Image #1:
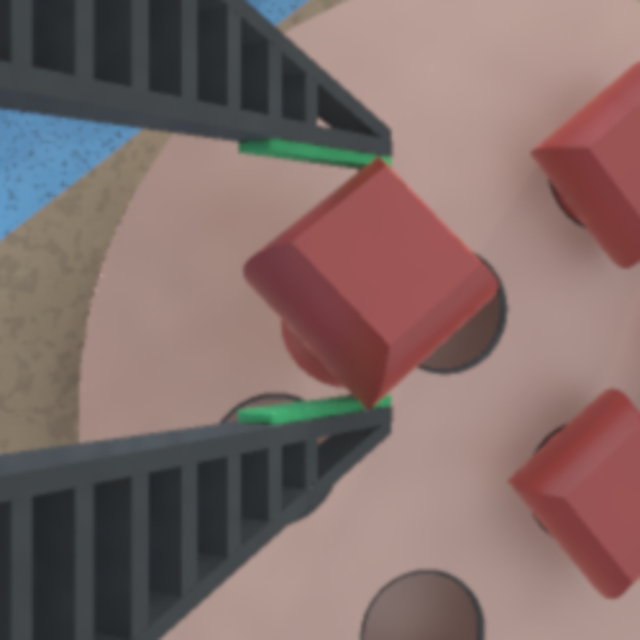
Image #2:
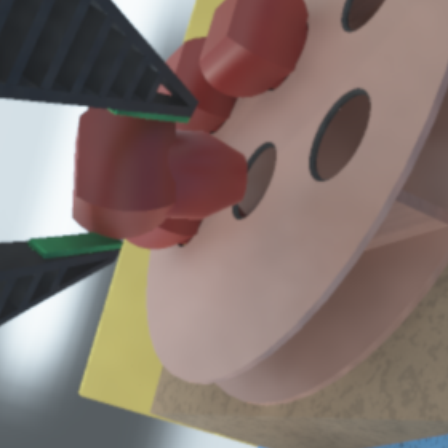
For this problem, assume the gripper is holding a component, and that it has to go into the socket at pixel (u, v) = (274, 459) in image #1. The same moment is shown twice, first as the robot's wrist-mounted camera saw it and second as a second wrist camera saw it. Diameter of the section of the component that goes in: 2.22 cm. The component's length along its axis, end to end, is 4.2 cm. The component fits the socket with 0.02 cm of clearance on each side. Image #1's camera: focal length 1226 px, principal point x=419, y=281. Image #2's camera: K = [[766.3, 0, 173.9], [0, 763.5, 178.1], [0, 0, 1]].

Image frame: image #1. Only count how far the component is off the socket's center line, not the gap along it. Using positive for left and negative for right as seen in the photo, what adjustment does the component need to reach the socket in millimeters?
+9 mm
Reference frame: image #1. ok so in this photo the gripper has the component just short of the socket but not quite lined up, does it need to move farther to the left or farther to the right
farther to the left
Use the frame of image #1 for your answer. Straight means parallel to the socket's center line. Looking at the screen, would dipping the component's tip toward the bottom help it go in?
No
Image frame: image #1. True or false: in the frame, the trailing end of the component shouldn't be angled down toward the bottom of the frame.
False
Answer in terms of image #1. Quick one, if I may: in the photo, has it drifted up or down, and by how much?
Up, 22 mm
